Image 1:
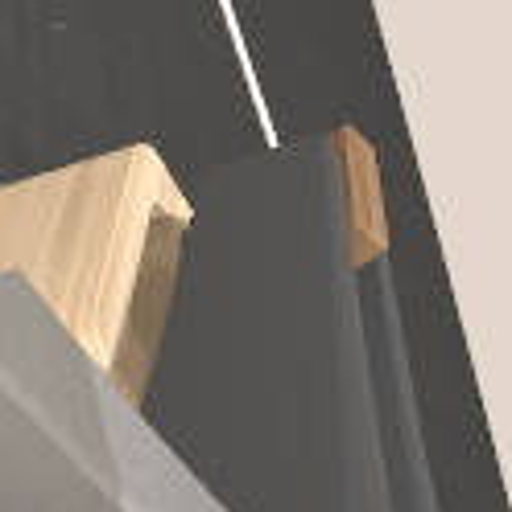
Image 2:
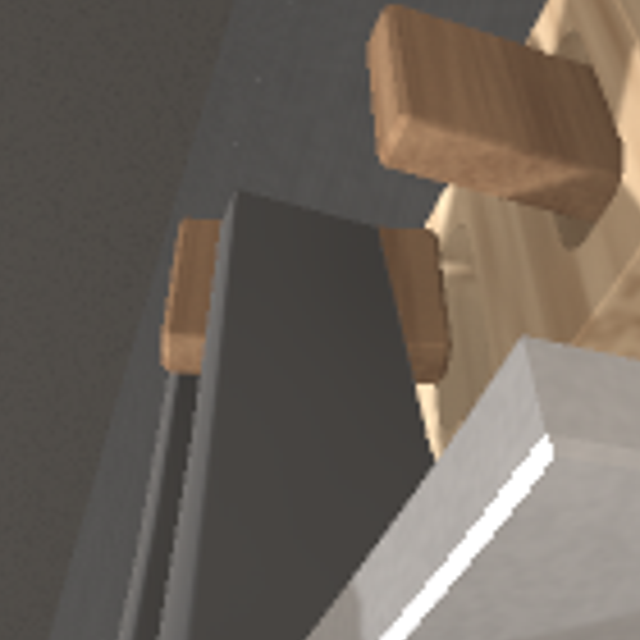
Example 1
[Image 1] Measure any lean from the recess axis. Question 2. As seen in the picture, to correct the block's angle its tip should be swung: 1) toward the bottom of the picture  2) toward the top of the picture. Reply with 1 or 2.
2

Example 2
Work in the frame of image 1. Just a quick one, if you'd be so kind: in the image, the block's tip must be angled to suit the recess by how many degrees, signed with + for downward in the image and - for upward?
-14°

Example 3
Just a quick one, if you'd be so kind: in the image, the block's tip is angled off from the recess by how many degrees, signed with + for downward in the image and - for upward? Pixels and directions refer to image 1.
+14°

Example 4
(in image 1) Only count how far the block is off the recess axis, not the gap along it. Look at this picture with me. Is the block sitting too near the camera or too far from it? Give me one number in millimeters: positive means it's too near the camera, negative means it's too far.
-2 mm

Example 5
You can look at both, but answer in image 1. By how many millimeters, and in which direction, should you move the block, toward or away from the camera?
2 mm toward the camera

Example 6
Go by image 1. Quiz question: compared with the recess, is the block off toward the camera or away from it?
Away from it

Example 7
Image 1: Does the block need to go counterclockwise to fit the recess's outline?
No

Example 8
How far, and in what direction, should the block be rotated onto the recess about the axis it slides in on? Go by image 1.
3 degrees clockwise

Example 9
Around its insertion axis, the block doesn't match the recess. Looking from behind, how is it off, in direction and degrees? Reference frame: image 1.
Counter-clockwise by 3°

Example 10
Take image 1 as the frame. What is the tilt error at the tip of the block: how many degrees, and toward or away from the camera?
10° away from the camera

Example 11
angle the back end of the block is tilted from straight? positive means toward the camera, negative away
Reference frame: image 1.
+10°

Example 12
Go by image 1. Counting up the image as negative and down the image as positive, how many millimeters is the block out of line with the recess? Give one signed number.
+2 mm

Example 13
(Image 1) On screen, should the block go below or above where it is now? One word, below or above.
above
